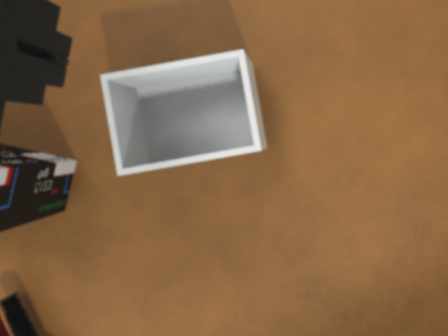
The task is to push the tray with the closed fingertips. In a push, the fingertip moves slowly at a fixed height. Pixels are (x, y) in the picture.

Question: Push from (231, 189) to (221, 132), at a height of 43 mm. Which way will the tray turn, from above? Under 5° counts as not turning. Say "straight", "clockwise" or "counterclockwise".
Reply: counterclockwise
